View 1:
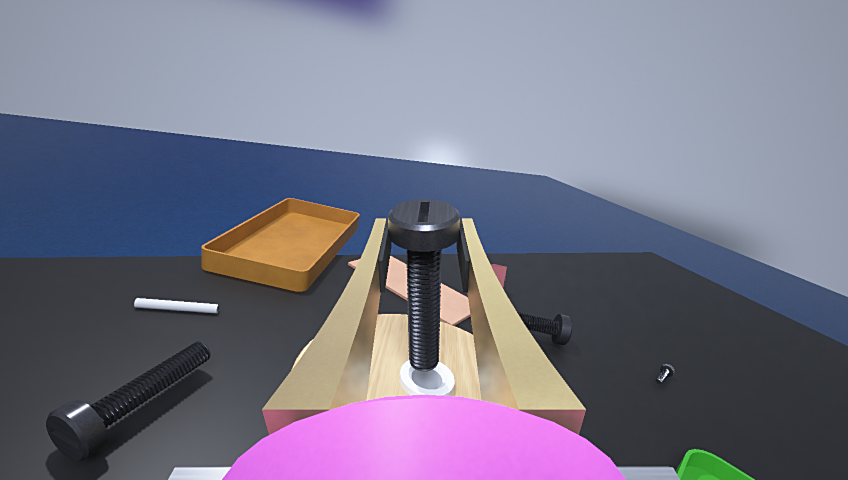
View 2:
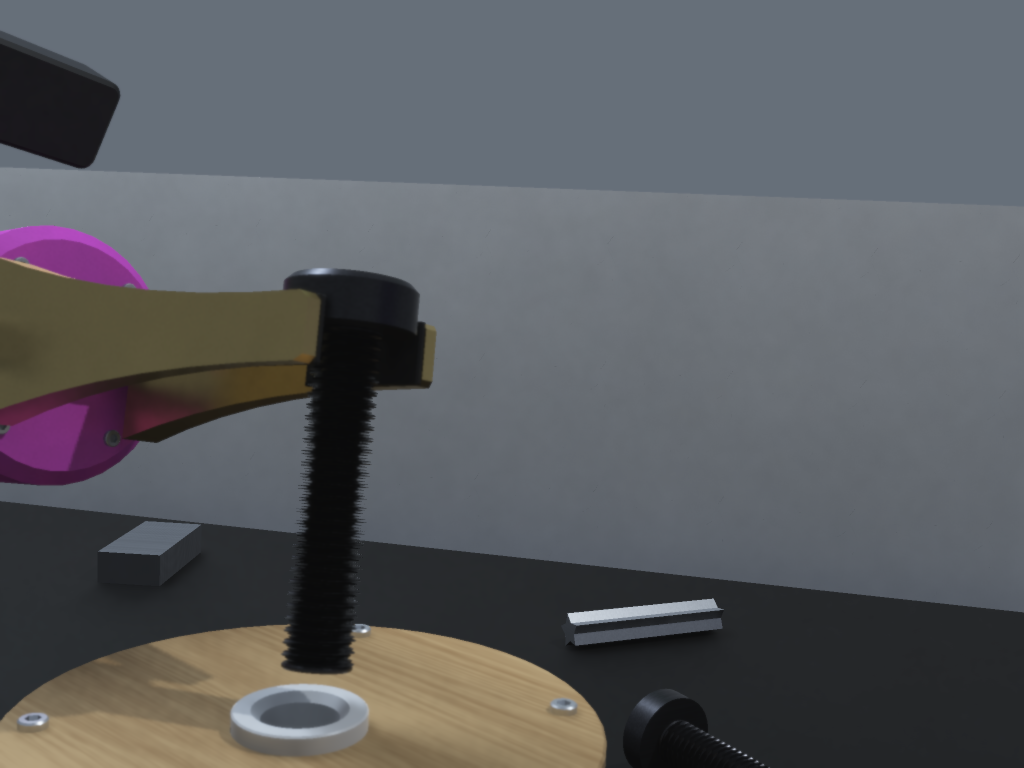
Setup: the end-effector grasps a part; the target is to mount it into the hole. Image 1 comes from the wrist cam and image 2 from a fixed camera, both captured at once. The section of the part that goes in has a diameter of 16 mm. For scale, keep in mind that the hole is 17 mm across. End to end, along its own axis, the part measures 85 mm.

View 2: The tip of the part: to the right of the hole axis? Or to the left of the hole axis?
Right

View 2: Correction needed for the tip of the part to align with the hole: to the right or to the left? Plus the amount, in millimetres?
Left, 3.2 mm
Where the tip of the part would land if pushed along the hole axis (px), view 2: (315, 705)

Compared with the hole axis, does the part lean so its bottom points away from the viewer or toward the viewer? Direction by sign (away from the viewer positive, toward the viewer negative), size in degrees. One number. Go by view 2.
-13

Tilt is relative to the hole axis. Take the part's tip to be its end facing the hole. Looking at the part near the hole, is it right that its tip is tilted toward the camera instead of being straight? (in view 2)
Yes
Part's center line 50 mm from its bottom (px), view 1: (424, 281)
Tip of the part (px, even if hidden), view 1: (424, 360)
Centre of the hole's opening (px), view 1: (427, 375)
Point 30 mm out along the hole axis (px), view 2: (304, 572)
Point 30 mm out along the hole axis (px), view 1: (439, 327)
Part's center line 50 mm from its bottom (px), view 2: (338, 438)
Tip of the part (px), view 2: (316, 669)
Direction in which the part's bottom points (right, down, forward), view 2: [-0.08, 0.99, -0.11]

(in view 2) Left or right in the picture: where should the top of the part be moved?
Left

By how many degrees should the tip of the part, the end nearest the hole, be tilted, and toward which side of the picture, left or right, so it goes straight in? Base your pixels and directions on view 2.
4° to the right
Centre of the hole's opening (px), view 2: (300, 708)

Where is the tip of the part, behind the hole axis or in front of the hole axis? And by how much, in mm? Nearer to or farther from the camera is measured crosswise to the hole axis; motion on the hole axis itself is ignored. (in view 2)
Behind, 1.9 mm
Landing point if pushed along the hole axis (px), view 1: (421, 373)
